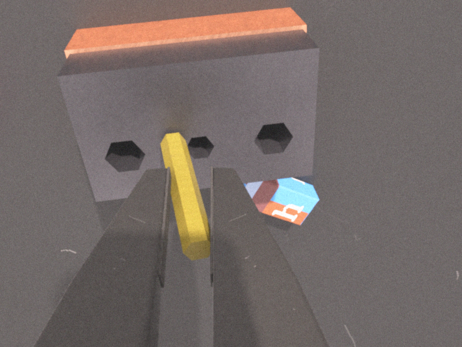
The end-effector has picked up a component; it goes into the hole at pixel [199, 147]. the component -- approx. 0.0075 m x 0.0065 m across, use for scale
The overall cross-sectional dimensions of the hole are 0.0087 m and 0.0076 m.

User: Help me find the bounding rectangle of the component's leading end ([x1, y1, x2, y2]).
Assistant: [161, 132, 184, 151]
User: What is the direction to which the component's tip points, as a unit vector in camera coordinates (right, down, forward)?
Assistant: [-0.23, -0.66, 0.72]
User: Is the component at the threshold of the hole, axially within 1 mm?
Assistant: yes
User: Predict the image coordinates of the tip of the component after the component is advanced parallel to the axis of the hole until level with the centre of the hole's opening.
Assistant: (173, 140)
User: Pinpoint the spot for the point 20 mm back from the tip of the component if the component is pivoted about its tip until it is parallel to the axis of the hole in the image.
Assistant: (173, 181)
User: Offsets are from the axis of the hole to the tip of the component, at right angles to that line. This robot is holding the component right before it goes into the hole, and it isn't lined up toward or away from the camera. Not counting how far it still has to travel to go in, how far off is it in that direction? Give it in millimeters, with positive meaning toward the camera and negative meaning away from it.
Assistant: +3.0 mm
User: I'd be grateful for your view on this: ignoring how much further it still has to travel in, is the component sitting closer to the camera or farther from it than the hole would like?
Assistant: closer
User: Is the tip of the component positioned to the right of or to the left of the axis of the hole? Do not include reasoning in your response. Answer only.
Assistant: left
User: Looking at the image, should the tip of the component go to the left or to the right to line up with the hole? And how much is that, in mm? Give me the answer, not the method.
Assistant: 7.9 mm right
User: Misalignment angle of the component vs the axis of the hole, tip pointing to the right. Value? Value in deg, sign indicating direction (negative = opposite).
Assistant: -7
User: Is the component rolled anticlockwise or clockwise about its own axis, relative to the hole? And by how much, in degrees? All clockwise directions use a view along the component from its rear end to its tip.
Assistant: 4° clockwise
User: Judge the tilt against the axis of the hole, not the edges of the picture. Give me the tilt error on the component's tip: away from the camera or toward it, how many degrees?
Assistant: Toward the camera, 8°
